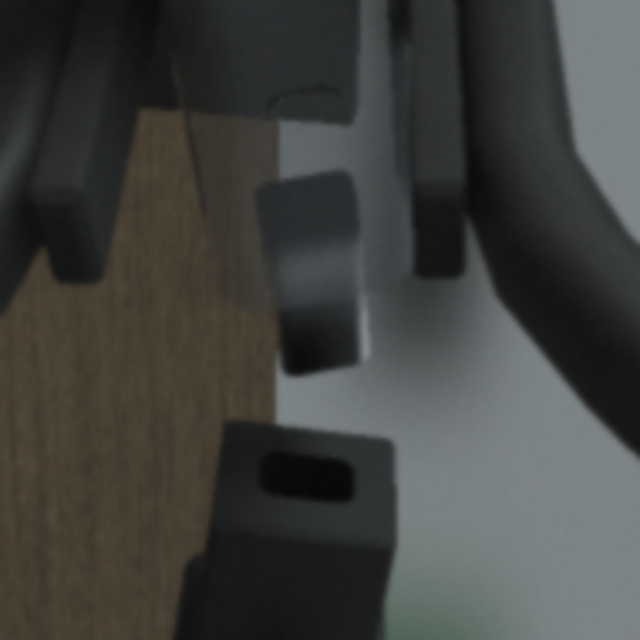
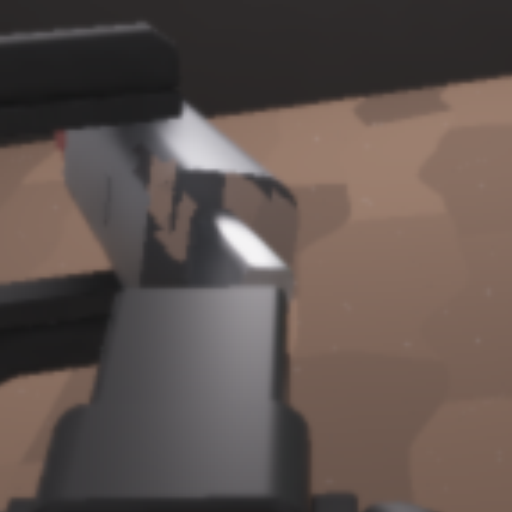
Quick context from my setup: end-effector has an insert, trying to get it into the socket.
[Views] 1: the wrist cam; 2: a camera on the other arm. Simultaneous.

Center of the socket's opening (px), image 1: (307, 477)
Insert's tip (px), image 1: (322, 349)
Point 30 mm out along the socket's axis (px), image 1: (369, 121)
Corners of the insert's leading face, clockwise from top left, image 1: (274, 336), (361, 318), (372, 363), (281, 382)
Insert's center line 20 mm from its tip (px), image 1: (302, 166)
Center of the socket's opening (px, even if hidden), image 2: (207, 377)
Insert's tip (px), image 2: (263, 312)
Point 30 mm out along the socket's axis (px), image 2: (230, 180)
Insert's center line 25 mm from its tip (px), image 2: (189, 224)
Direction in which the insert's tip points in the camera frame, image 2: [0.28, 0.39, -0.88]
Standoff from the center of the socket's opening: 9 mm
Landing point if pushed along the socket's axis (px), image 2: (259, 379)
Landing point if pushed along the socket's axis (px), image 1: (306, 443)

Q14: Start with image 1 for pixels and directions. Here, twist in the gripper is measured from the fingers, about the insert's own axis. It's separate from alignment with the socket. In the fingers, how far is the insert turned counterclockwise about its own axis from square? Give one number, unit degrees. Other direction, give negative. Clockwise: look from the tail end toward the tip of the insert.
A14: 12

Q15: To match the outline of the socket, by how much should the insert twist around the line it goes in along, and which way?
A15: Clockwise, 12°.

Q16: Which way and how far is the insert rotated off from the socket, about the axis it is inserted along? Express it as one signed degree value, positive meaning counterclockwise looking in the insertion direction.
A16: +12°

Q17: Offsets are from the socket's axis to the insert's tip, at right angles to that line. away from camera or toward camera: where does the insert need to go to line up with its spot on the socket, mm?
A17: toward camera, 3 mm

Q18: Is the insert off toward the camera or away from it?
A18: away

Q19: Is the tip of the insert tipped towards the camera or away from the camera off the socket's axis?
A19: Away

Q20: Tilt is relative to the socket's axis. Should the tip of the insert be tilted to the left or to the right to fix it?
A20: The tip should be tilted to the left.

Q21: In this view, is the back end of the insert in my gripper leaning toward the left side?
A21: Yes
